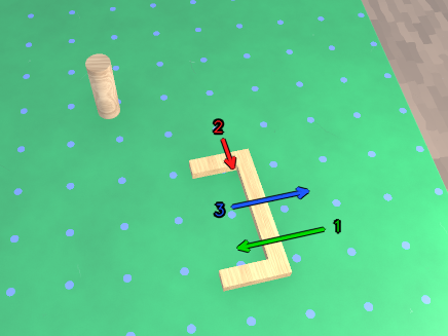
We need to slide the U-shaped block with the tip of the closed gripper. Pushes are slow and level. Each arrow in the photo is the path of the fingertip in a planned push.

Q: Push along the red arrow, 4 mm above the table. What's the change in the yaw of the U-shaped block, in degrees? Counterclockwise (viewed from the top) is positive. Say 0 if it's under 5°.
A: 0
